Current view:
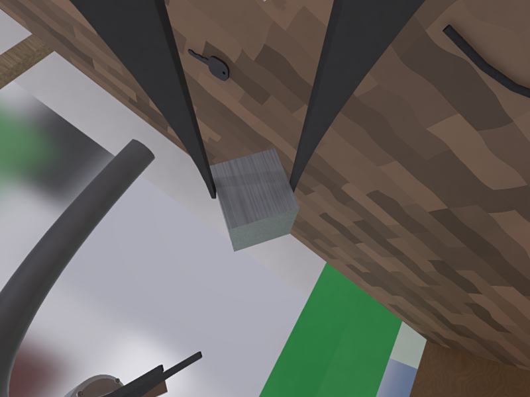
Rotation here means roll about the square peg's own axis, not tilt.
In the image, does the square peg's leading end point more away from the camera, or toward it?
Away
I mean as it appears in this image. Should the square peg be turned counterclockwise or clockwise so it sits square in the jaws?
Clockwise
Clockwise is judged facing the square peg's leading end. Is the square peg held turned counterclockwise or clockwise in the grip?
Clockwise
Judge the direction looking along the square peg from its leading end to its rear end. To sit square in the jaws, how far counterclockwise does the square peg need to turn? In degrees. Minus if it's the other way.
17.3
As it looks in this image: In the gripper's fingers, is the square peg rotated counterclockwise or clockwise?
Counterclockwise
